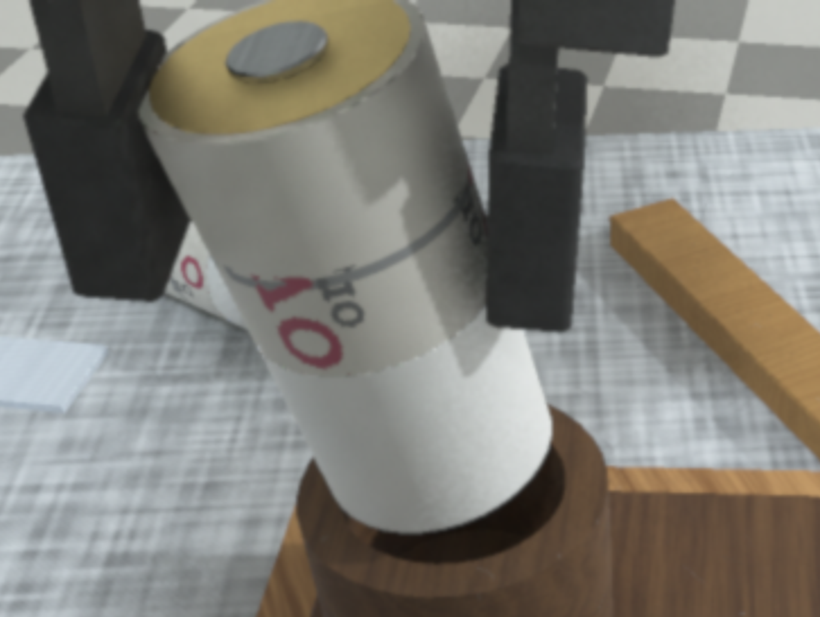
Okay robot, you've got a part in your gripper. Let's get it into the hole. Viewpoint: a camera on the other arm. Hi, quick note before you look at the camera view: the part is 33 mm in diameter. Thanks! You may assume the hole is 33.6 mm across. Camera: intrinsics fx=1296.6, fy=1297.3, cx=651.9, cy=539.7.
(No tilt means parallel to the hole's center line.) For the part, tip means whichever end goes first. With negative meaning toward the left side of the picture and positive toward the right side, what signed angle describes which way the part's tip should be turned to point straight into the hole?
-10°
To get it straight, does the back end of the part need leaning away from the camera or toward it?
Away from the camera
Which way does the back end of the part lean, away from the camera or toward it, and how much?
Toward the camera, 2 degrees.
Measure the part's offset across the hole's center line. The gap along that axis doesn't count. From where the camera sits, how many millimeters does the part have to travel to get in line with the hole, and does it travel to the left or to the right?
1.1 mm, to the right
